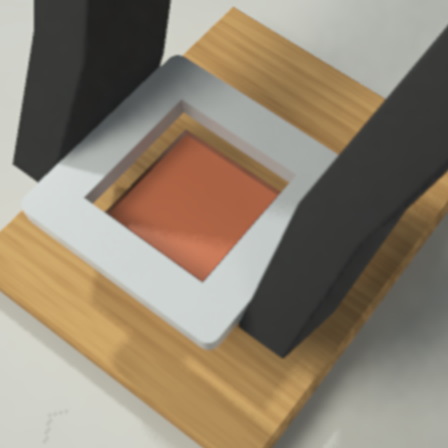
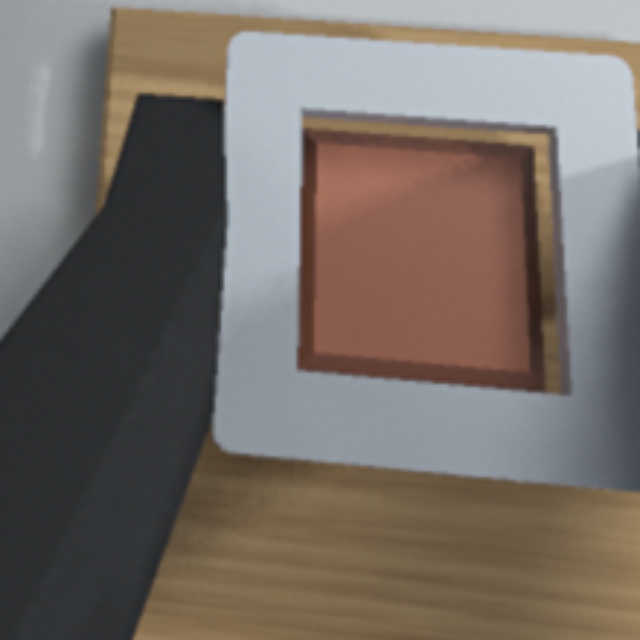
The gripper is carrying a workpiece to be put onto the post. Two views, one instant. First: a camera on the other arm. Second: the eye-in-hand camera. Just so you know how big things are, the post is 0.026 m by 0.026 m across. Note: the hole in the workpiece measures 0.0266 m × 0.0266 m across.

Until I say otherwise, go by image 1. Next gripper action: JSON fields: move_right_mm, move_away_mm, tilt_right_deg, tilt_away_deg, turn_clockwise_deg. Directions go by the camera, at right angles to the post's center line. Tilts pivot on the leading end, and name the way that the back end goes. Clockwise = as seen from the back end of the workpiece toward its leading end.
{"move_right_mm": -0.1, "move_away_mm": 0.0, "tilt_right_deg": 0, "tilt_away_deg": 0, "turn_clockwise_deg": 0}
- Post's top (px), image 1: (194,204)
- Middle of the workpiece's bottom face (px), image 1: (193,197)
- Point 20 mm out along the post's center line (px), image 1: (183,141)
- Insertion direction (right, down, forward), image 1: [-0.04, 0.39, 0.92]
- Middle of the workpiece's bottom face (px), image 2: (423,250)
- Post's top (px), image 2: (419,253)
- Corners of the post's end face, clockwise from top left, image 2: (317,142), (520,158), (530,372), (314,352)
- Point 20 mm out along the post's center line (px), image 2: (457,224)
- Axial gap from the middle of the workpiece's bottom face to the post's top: 2.5 mm
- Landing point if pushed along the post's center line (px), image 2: (419,254)
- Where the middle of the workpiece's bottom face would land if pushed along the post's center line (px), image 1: (194,204)
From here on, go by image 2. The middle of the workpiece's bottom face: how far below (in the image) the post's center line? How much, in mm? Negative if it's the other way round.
+0.1
